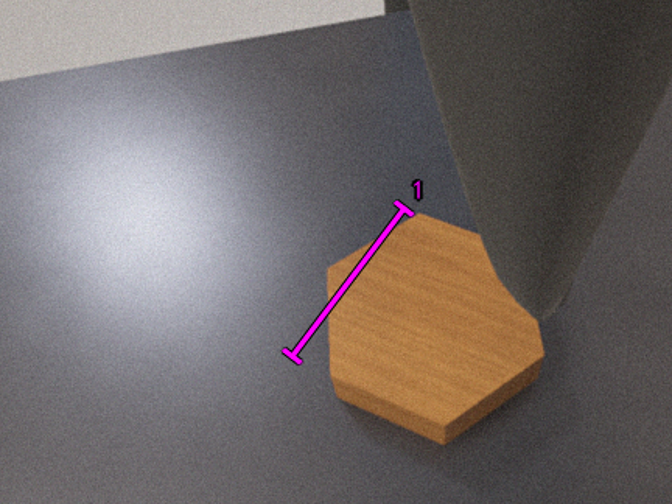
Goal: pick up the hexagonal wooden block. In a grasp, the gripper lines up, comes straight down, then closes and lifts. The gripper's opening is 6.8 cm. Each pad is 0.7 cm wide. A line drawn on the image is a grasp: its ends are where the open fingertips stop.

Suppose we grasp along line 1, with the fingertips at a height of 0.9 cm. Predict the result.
It slips out as the fingers close.
